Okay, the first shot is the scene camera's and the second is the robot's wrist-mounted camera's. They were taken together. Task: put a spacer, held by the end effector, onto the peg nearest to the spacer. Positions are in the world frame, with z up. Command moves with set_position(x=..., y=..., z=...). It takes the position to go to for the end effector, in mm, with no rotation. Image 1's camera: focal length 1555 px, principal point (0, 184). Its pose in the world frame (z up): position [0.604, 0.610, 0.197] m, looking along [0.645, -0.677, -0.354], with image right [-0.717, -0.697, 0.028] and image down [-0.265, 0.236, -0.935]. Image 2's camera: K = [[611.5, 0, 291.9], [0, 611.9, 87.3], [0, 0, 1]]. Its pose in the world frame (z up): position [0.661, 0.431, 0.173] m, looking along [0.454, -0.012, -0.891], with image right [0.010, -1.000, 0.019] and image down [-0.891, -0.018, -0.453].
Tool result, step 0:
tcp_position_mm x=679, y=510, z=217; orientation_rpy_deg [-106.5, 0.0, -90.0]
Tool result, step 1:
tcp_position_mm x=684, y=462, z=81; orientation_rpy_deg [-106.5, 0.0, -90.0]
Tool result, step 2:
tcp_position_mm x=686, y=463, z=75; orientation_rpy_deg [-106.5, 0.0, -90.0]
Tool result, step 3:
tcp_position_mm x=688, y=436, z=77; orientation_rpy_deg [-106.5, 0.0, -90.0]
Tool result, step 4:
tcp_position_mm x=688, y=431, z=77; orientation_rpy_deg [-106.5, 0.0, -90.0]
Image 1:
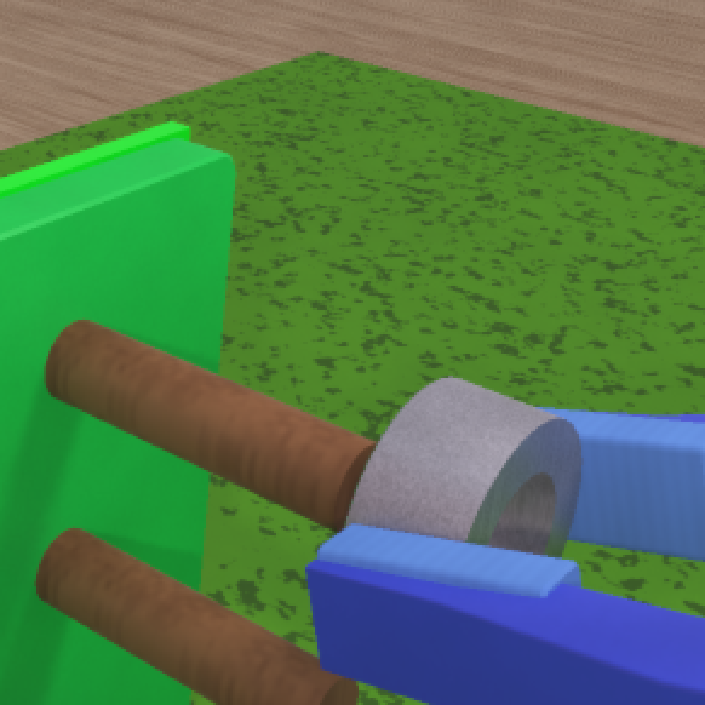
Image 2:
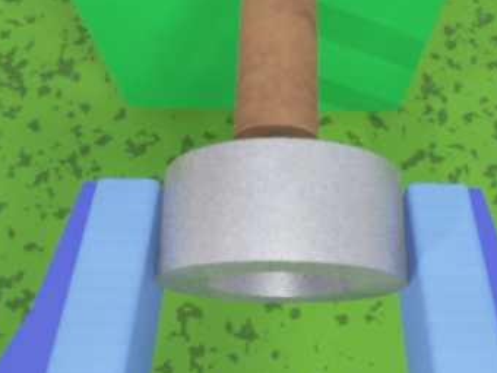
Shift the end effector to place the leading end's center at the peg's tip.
set_position(x=695, y=432, z=76)
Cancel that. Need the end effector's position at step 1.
x=684, y=462, z=81
